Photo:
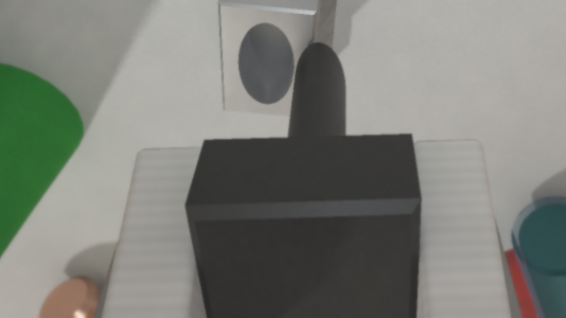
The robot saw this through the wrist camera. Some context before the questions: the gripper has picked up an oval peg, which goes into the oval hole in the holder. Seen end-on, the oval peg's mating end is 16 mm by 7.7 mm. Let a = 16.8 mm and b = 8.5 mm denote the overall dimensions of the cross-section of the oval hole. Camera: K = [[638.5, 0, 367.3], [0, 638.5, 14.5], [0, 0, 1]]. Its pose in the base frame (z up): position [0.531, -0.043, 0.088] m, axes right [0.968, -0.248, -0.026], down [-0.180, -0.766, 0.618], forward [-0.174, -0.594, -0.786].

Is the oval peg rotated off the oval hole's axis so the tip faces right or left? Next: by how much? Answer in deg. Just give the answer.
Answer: left, 2 degrees
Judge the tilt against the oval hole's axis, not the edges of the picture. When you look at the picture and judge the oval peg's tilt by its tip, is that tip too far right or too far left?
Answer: The tip is too far left.
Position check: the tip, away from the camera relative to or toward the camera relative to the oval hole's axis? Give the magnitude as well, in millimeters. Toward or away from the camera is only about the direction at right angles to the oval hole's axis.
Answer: away, 0.9 mm
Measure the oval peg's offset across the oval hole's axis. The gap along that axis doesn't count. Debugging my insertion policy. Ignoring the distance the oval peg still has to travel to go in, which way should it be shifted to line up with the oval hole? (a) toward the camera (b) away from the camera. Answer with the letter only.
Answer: a
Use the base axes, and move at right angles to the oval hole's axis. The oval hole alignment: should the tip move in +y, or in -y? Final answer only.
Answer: +y
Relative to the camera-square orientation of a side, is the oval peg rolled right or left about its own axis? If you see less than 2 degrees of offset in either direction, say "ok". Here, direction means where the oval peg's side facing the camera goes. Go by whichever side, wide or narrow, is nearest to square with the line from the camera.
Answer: left
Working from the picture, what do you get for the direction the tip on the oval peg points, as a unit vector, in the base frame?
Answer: [-0.10, -0.15, -0.98]
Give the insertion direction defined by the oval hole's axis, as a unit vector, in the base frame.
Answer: [0.00, 0.00, -1.00]
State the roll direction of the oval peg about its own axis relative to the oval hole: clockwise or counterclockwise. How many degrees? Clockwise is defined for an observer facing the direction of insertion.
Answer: counterclockwise, 7 degrees
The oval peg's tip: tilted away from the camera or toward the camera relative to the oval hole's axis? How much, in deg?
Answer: away, 10 degrees
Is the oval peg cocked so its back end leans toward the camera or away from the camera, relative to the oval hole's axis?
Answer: toward
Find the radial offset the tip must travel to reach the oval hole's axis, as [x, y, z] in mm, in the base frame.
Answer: [-7.3, 4.5, 0.0]
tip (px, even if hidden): (320, 85)
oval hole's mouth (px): (266, 65)
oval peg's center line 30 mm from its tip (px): (312, 240)
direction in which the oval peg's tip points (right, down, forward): [-0.03, -0.48, 0.88]
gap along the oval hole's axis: 1.4 mm
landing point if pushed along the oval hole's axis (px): (321, 78)
